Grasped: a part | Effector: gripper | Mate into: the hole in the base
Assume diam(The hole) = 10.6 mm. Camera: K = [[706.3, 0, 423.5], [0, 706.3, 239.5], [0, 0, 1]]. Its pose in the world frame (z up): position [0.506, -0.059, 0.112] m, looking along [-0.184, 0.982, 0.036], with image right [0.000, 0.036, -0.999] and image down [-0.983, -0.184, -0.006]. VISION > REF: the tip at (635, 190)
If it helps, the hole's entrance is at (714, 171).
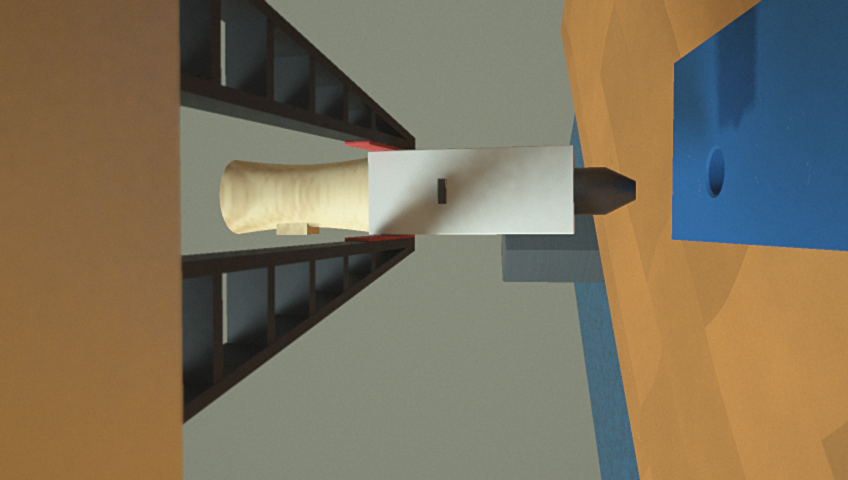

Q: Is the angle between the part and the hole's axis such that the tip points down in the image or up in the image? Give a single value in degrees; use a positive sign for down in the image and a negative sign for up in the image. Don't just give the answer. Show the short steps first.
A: Tip at (635, 190)
50 mm back along its center line: (408, 194)
If it were straight, that would be at (401, 189)
The difference has a component of 5.3 px down in the image
At about 4.49 px/mm, that's 5.3 / 4.49 = 1.2 mm
Its rear end leans asin(1.2 / 50) = 1° that way, so its tip points up in the image
Answer: -1
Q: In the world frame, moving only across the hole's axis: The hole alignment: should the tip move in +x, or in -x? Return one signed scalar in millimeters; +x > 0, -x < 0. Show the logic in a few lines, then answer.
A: Move down in the image ≈ -4.1 mm, along [-0.99, -0.10, 0.00]
Move away from the camera ≈ 9.7 mm, along [-0.10, 0.99, 0.00]
x: -4.1 × -0.99 + 9.7 × -0.1 = 3.1 mm
Answer: 3.1
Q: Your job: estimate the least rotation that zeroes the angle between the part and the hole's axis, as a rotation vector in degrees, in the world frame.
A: [11, 2, 0]
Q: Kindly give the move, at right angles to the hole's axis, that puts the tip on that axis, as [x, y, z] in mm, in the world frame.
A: [3.1, 10.1, 0.0]
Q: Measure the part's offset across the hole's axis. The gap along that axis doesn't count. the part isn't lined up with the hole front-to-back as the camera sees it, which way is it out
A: forward, toward the camera
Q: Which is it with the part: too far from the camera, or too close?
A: Too close to the camera, 9.7 mm.
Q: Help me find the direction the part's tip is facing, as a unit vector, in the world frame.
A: [0.04, -0.19, -0.98]
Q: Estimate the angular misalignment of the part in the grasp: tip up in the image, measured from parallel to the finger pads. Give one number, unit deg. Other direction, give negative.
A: 1
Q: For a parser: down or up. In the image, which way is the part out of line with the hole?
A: down
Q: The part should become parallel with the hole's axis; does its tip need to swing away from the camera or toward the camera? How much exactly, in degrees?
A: 11 degrees away
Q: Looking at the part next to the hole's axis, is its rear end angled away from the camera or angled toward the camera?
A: Away
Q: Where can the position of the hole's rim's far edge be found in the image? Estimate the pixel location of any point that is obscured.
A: (706, 172)
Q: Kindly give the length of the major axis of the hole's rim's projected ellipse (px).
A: 47
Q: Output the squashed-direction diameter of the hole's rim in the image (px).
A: 17
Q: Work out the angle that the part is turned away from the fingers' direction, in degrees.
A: 84
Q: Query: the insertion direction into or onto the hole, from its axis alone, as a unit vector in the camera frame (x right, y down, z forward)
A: [1.00, 0.01, -0.04]
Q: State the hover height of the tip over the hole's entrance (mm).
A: 20.1
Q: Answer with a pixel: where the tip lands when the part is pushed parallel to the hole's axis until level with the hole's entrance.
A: (730, 190)
